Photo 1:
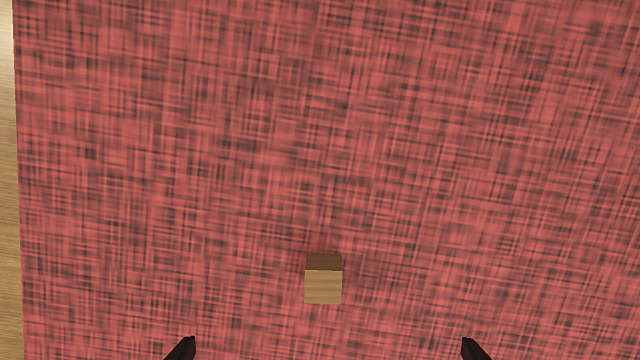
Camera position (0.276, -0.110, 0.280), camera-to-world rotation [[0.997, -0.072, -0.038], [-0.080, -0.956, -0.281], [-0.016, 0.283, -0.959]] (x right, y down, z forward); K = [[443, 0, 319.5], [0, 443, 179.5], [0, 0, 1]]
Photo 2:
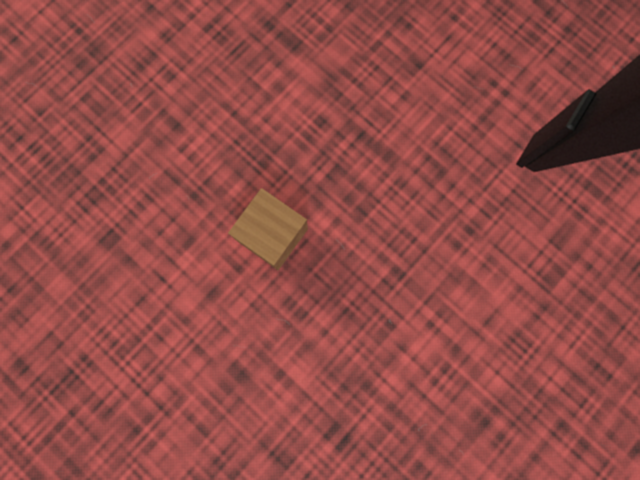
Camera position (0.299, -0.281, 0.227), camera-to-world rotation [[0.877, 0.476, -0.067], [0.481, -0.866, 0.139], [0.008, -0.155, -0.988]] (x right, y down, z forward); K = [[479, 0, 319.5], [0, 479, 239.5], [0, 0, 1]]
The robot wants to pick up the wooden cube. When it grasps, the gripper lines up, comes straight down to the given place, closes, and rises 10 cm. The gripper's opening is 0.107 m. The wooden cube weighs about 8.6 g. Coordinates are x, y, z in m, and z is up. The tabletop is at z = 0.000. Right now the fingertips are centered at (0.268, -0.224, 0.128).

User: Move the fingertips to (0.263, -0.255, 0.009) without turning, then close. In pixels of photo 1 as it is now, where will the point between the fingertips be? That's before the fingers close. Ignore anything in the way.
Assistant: (323, 272)

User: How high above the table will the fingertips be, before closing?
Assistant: 0.009 m

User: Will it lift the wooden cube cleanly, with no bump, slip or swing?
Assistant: Yes.

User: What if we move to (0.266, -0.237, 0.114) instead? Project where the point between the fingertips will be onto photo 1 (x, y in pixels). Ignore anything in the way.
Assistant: (325, 349)
